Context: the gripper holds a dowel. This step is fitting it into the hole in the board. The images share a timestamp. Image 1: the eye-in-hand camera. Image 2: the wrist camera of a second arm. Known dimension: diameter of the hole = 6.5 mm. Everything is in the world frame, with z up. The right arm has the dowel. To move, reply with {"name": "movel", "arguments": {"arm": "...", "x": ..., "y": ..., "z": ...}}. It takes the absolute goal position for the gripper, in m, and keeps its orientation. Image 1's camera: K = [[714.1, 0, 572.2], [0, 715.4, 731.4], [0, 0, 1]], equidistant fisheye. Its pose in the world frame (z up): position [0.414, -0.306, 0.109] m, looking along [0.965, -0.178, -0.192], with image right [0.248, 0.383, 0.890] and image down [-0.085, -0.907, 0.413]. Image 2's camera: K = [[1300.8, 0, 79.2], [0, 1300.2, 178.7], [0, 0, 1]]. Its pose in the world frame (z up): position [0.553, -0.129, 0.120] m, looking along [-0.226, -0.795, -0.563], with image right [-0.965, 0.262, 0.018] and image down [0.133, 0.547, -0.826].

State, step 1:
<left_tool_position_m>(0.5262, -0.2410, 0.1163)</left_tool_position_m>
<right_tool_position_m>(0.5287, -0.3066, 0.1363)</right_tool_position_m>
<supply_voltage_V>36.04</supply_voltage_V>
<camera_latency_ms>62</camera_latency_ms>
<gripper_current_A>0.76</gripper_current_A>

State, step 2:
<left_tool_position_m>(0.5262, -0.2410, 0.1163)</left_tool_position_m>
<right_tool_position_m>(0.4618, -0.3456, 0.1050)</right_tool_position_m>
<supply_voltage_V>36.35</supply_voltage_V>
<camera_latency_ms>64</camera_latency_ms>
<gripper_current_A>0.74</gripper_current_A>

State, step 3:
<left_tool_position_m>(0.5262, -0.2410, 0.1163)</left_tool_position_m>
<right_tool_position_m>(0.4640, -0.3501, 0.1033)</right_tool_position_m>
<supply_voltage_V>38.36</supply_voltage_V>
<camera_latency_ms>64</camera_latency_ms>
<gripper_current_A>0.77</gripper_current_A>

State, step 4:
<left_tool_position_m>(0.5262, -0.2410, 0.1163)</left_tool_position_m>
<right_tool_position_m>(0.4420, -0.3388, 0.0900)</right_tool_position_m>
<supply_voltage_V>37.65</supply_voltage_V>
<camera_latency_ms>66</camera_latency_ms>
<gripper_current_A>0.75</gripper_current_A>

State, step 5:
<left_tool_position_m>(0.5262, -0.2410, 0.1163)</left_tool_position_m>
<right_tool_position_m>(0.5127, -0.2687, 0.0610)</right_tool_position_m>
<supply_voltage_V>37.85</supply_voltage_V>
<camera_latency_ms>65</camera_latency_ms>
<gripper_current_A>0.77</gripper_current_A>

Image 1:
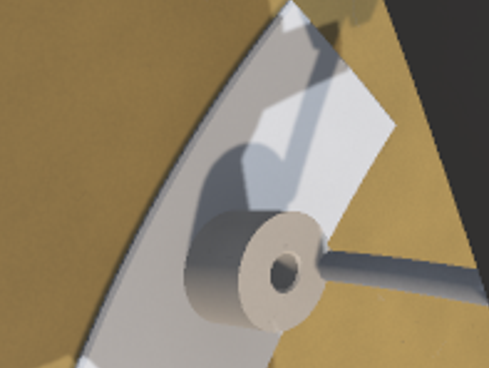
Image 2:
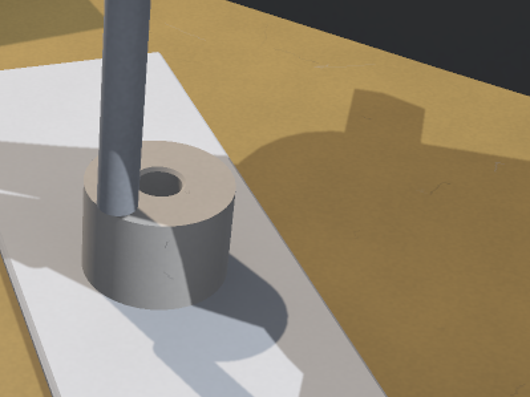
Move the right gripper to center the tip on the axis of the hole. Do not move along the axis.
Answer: {"name": "movel", "arguments": {"arm": "right", "x": 0.5048, "y": -0.2741, "z": 0.0610}}
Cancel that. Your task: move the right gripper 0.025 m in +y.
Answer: {"name": "movel", "arguments": {"arm": "right", "x": 0.5127, "y": -0.2437, "z": 0.0610}}
